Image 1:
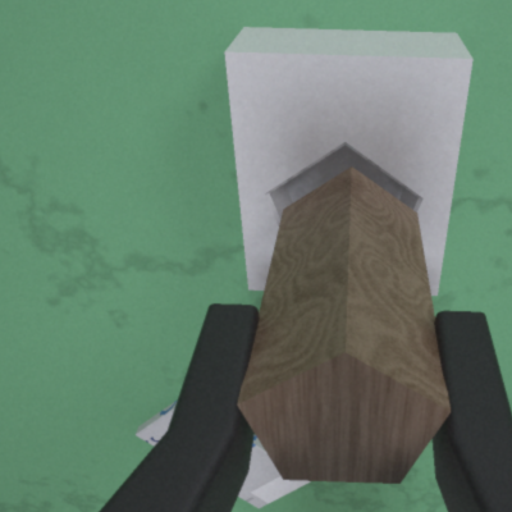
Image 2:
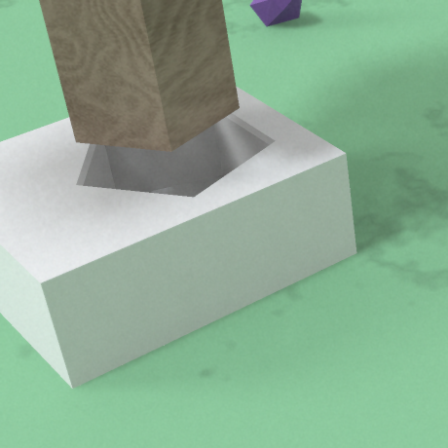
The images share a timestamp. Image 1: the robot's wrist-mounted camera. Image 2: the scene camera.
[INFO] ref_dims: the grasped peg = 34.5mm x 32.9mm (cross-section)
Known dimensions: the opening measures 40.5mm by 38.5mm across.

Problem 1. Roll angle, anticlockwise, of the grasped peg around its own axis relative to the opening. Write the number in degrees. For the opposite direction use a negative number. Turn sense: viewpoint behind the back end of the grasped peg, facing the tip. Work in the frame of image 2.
0

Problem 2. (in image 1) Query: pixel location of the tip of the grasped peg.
(349, 229)

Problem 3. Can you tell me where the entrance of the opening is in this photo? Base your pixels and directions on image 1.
(343, 218)

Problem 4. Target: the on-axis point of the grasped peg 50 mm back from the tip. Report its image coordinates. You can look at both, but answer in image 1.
(345, 370)

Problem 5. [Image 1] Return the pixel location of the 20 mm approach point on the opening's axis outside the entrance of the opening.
(341, 260)

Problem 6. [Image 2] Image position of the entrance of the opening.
(171, 147)

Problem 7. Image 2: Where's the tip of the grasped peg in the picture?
(154, 113)

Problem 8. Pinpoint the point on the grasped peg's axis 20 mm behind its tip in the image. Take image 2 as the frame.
(135, 24)

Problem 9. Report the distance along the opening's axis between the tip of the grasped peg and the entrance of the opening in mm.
8 mm

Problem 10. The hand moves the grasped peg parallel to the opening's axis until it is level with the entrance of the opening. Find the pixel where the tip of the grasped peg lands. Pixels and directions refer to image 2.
(161, 147)

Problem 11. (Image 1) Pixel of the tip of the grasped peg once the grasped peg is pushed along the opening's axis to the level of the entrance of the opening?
(350, 214)
